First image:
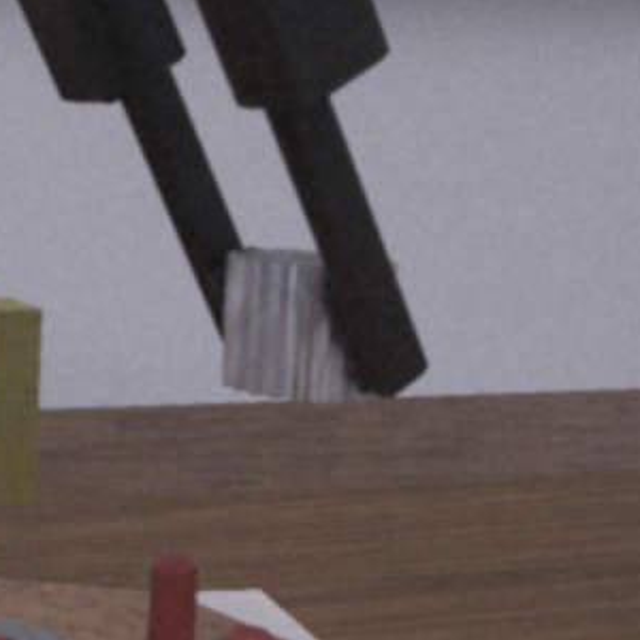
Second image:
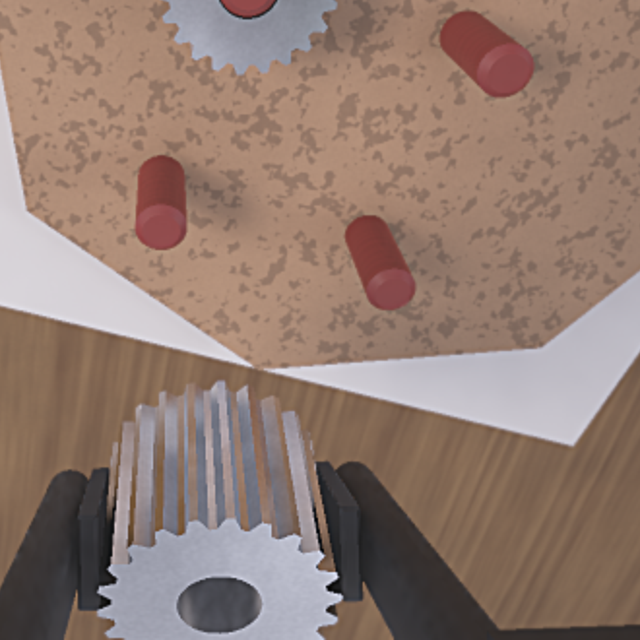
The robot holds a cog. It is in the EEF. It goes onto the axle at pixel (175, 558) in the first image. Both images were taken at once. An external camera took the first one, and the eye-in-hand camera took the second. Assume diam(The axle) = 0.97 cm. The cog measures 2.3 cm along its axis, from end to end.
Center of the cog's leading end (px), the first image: (303, 387)
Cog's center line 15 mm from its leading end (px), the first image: (309, 303)
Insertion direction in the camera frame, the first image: [-0.04, 0.99, 0.17]
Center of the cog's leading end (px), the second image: (212, 460)
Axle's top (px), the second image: (393, 294)
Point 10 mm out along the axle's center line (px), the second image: (406, 326)
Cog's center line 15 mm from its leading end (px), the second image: (216, 548)
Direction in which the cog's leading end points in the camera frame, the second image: [-0.02, -0.44, 0.90]
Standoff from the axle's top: 40.9 mm
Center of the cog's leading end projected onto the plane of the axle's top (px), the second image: (200, 296)
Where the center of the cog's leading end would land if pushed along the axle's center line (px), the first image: (289, 609)
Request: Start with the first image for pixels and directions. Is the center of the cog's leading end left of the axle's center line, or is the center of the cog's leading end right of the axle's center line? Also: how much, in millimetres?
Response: 22.1 mm right
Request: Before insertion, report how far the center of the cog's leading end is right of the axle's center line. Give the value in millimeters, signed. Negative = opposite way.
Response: +22.1
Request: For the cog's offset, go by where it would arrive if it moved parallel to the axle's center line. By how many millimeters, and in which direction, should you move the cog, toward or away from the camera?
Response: 29.4 mm away from the camera
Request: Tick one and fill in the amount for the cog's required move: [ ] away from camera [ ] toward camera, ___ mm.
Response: Away from camera, 29.4 mm
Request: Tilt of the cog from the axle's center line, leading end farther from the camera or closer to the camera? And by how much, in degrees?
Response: 1° farther
